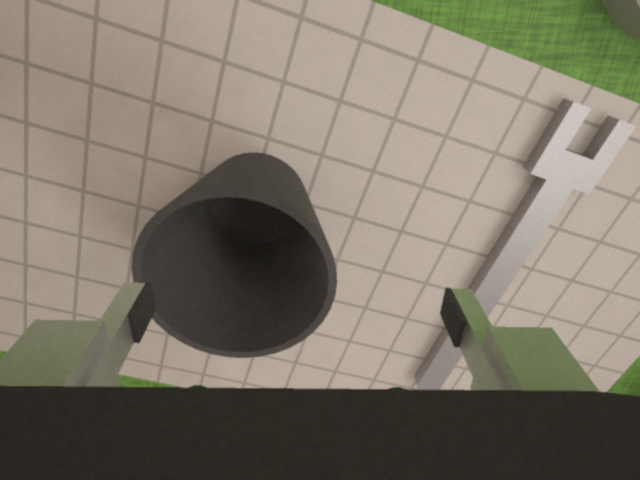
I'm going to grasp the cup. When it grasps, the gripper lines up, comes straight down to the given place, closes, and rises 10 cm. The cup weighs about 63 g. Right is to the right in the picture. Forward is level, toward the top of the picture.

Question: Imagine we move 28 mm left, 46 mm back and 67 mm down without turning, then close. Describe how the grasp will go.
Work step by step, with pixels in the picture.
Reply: Open fingertips: (156, 290) and (335, 293)
Their height above the table: 53 mm
Way in: clear.
The fingers overlap it by 28 mm from their tips.
Width at the pads: 69 mm
Once gripped, the pads press on it about 20° from head-on.
Weight: about 63 g
Center of mass: (248, 232), 25 mm horizontally from the middle of where it's gripped
The pads can hold that.
Answer: It's held firmly, and lifts cleanly.

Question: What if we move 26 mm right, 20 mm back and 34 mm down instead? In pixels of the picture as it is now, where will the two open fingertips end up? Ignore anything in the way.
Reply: (256, 282) and (475, 286)

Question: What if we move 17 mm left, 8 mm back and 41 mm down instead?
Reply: (147, 250) and (369, 255)

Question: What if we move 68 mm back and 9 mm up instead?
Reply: (181, 466) and (423, 466)

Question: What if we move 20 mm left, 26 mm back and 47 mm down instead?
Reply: (153, 279) and (358, 283)

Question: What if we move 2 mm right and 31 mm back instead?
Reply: (178, 370) and (436, 373)

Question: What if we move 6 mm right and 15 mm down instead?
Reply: (188, 267) and (448, 272)

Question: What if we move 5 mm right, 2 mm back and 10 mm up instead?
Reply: (164, 321) and (469, 326)

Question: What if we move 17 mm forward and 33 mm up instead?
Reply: (91, 324) and (493, 329)
